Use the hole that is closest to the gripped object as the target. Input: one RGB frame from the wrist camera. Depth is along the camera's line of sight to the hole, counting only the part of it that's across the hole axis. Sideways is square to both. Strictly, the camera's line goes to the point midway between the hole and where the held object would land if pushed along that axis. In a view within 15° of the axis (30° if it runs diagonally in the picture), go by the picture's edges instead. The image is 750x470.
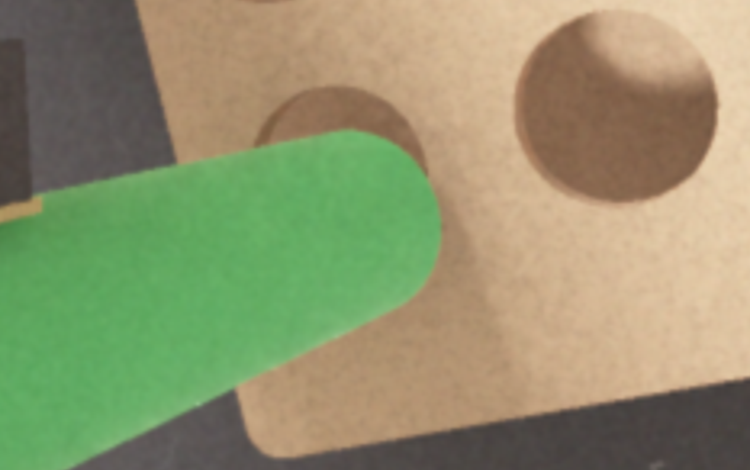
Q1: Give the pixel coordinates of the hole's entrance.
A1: (336, 177)
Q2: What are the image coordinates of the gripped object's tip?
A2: (355, 222)
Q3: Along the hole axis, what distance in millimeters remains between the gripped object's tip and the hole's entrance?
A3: 3.5 mm
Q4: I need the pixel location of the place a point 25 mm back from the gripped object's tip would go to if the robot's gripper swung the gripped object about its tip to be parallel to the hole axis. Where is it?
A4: (298, 248)
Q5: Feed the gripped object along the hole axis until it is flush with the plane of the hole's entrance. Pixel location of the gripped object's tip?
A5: (363, 219)
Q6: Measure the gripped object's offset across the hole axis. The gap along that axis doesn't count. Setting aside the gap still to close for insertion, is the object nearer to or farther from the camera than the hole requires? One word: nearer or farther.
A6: nearer
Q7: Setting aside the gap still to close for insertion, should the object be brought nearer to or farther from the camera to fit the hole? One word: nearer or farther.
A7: farther
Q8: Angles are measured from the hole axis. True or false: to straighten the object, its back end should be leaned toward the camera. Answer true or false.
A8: true
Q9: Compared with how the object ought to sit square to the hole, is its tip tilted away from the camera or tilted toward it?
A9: Toward it
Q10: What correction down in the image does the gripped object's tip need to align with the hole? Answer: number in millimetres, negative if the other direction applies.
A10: -6.6
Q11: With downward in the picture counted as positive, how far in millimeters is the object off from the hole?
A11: +6.6 mm
